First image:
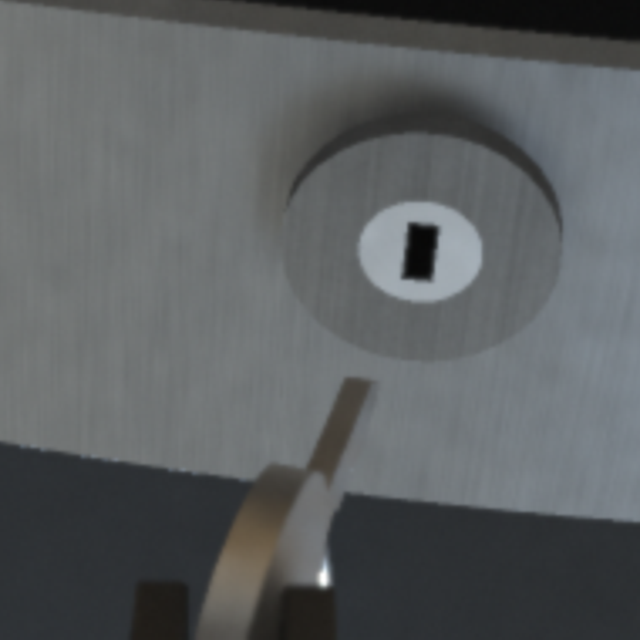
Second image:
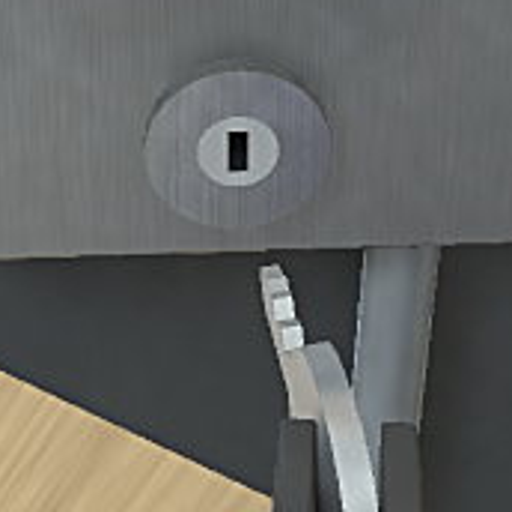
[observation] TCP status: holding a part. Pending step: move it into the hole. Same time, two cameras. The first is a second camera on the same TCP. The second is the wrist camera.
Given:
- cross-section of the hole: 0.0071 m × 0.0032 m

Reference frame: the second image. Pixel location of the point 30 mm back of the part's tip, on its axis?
(325, 462)

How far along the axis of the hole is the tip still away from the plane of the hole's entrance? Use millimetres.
24 mm

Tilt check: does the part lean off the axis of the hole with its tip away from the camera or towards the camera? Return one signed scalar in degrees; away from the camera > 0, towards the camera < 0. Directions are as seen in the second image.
-1

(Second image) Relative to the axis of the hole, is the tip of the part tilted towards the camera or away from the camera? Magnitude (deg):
Towards, 1 degree

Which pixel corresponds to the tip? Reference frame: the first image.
(364, 387)

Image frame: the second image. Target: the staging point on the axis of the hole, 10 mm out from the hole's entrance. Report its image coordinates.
(240, 194)

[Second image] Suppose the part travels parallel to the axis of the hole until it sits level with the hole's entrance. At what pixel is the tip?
(259, 160)

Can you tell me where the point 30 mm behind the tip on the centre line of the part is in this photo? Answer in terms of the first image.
(268, 617)

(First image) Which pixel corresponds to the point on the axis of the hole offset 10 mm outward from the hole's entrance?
(412, 312)

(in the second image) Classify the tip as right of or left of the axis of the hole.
Right

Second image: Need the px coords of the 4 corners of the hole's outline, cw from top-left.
(227, 132), (248, 131), (248, 171), (227, 171)

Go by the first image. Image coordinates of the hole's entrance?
(420, 252)

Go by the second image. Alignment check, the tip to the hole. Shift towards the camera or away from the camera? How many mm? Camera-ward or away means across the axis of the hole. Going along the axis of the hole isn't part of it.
Towards, 2 mm

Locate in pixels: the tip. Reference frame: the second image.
(269, 271)

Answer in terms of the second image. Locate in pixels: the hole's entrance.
(238, 151)

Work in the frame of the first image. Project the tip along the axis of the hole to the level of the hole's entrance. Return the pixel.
(388, 235)

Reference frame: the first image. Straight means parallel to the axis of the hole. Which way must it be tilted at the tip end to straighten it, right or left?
left

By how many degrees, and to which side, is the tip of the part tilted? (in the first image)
8° to the right
